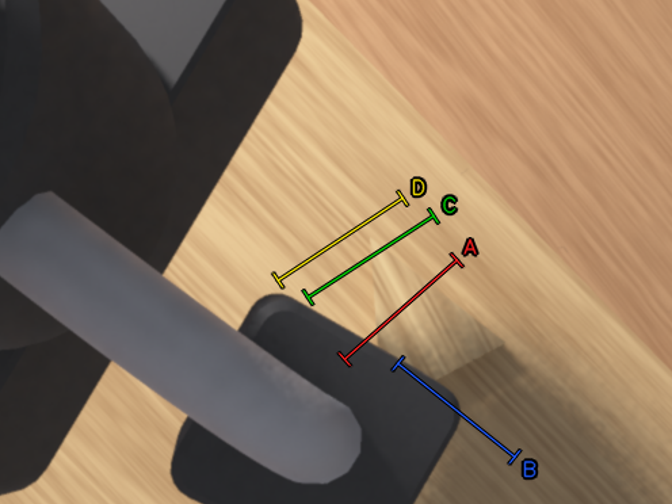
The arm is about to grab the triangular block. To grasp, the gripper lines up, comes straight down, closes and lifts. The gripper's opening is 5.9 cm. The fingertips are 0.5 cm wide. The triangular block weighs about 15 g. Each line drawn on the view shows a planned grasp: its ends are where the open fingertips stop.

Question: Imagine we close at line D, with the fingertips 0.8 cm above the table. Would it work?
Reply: No.
